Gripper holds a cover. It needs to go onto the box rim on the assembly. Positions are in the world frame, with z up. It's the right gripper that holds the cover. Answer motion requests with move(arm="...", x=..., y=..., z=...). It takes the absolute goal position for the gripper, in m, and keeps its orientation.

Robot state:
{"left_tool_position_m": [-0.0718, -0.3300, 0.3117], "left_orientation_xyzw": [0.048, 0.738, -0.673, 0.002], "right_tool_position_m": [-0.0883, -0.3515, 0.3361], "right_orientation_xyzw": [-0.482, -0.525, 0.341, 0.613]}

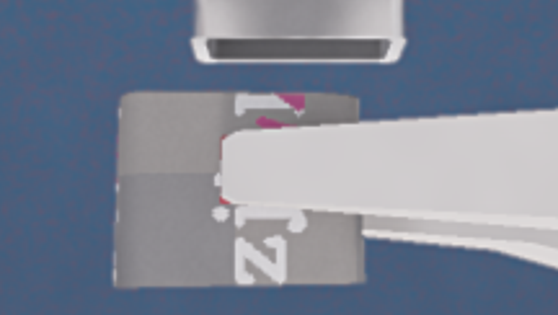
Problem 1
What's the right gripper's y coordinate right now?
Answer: -0.3515
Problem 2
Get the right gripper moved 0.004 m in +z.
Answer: move(arm="right", x=-0.0883, y=-0.3515, z=0.3401)
